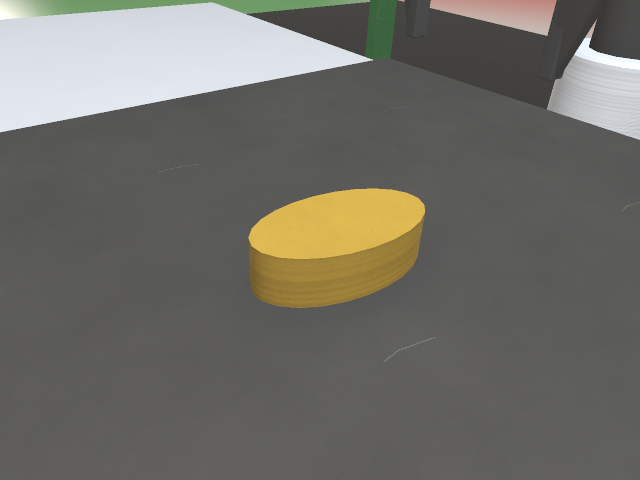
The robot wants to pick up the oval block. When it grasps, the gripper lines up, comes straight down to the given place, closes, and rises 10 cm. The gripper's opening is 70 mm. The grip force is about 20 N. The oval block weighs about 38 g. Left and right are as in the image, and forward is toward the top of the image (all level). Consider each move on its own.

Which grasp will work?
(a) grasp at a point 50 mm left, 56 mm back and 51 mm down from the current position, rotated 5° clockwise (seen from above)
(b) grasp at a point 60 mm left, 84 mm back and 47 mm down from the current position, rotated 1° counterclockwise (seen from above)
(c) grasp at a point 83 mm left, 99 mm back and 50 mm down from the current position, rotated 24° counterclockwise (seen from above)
(b)

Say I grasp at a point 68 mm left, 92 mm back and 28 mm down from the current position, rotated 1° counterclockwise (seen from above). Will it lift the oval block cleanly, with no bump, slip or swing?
No

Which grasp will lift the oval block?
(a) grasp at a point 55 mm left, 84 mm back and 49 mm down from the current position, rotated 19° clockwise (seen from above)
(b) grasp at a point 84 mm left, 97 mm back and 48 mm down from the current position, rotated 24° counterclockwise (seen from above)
(a)

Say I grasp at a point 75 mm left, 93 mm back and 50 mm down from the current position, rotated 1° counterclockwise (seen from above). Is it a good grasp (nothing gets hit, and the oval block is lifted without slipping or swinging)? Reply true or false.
true

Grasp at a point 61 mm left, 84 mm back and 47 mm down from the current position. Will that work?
Yes.

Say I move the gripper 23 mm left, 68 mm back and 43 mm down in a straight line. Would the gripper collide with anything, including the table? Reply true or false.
false

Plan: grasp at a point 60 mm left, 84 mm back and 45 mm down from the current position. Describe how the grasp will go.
It's held firmly, and lifts cleanly.

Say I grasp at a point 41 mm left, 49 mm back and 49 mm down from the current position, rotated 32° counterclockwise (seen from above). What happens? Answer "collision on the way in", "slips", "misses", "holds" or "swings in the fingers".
misses

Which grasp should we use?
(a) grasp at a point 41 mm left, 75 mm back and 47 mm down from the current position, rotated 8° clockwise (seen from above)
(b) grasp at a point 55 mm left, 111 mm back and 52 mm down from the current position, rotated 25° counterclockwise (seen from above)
(a)
